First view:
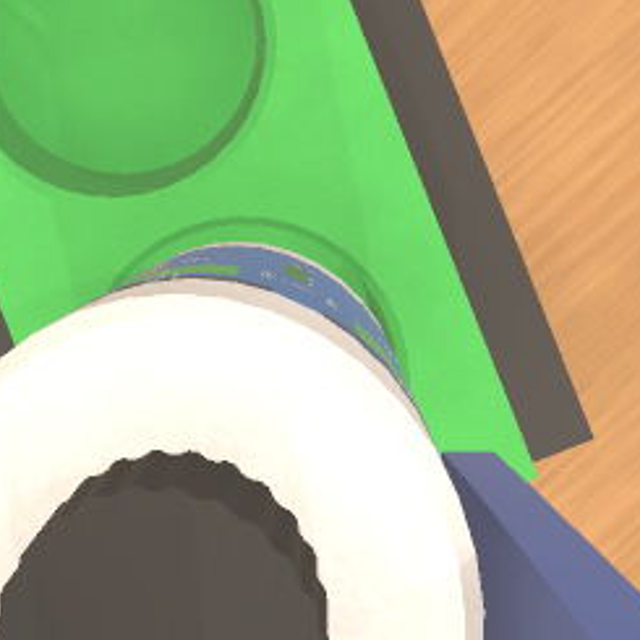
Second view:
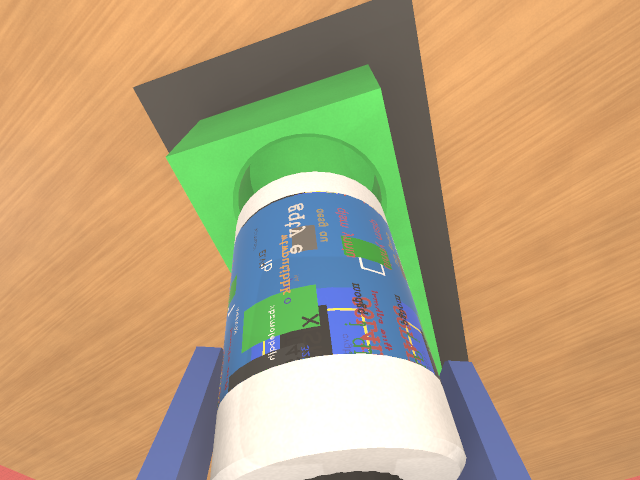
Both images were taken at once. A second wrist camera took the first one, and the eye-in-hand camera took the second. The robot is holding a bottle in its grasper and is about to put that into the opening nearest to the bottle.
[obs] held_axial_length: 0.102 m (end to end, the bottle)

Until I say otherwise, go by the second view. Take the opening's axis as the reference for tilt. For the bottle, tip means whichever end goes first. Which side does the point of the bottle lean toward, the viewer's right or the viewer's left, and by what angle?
The viewer's left, 7°
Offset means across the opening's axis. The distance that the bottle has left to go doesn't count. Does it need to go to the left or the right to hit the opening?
left
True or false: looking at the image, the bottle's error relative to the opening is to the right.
True
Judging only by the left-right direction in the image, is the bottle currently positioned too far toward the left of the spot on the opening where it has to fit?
No
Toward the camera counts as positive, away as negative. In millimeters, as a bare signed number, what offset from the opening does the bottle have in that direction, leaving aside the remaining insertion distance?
-1.6
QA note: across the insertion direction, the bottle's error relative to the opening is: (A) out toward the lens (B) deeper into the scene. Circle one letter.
B
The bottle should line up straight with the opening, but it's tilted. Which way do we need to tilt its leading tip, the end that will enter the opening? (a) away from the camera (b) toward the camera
a
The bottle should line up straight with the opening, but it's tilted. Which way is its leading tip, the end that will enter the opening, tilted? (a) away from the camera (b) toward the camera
b
